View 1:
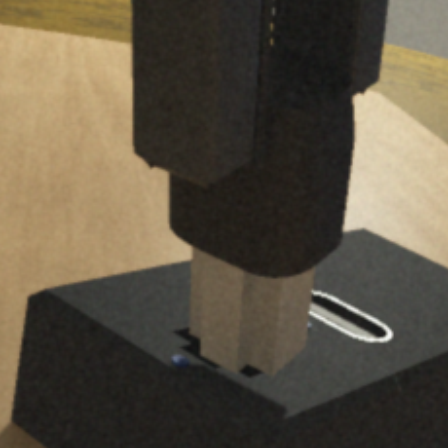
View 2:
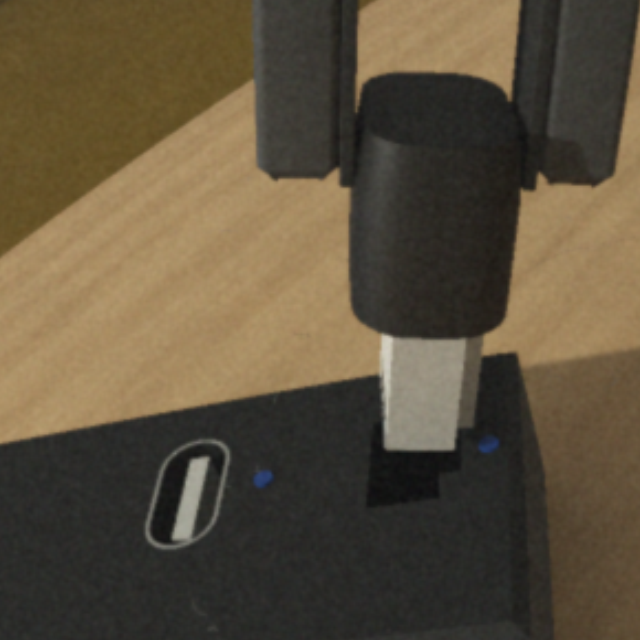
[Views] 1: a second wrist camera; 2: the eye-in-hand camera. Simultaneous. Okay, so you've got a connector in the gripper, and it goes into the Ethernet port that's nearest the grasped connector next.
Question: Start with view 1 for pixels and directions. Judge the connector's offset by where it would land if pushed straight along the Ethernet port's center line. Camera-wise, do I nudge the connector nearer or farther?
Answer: farther

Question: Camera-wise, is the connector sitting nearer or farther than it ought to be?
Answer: nearer

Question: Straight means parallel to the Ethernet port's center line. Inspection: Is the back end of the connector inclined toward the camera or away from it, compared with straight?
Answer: The back end is inclined 16° toward the camera.

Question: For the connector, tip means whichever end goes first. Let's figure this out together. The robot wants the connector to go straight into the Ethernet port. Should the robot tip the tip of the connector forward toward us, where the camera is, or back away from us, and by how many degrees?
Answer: Forward toward us, 16 degrees.

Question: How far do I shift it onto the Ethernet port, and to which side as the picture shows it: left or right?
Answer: 1.8 mm to the left

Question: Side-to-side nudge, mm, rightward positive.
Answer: -1.8 mm

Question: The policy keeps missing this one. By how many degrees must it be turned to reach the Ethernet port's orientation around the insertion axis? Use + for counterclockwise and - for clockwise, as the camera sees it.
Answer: -6°

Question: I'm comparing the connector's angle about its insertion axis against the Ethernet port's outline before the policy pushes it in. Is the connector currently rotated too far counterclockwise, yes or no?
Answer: Yes.

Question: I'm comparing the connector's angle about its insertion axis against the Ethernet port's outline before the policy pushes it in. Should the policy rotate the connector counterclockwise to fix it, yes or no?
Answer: No.

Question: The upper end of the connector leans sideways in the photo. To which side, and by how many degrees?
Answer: Left, 8°

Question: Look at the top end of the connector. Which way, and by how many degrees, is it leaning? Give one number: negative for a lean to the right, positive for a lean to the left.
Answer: +8°
